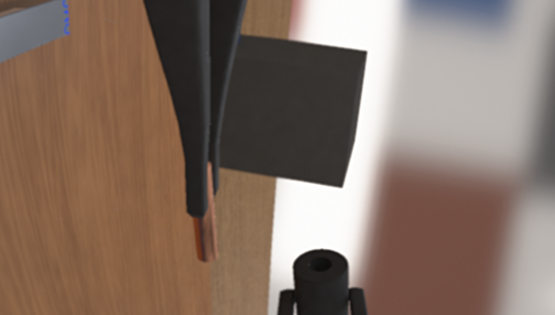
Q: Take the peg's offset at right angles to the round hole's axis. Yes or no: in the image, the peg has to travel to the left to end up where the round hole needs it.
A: No
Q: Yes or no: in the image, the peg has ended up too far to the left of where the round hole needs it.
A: Yes
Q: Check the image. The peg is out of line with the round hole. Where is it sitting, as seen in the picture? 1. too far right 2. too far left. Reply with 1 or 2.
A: 2
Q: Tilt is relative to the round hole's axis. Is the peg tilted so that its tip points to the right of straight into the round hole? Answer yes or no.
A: no
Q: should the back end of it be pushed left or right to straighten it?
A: left
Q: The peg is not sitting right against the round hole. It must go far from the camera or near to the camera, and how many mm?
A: Near to the camera, by 7 mm.
